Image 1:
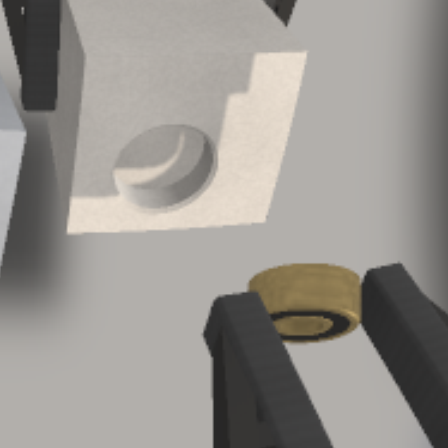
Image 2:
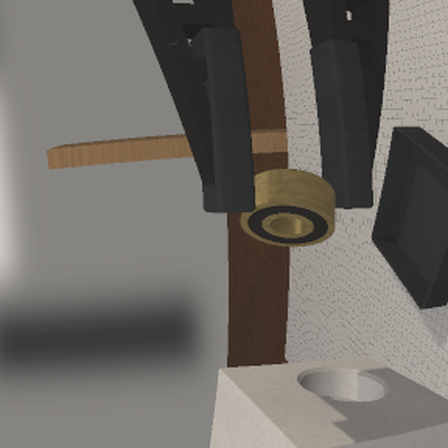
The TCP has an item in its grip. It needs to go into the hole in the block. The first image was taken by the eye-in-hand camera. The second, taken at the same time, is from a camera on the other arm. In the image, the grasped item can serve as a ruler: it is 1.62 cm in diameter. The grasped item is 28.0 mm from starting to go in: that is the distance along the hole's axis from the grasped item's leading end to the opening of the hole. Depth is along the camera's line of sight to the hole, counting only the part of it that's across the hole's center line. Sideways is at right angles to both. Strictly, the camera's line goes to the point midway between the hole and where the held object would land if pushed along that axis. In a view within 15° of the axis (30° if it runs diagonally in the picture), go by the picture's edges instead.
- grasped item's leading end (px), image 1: (304, 285)
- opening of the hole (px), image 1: (165, 171)
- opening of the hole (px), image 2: (343, 382)
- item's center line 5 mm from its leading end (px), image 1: (302, 318)
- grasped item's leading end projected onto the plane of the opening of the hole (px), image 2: (273, 387)

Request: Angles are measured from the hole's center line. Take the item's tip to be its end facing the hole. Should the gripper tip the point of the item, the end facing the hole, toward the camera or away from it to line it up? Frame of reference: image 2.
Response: Away from it

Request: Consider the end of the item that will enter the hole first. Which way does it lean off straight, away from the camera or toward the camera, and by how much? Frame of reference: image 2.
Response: Toward the camera, 29°
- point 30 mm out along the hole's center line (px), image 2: (360, 217)
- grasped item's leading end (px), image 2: (287, 226)
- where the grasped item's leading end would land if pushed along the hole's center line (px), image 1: (246, 171)
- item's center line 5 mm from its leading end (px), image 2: (289, 199)
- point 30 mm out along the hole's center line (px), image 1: (212, 300)

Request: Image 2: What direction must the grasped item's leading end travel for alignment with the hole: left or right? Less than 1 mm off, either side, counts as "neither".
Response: right
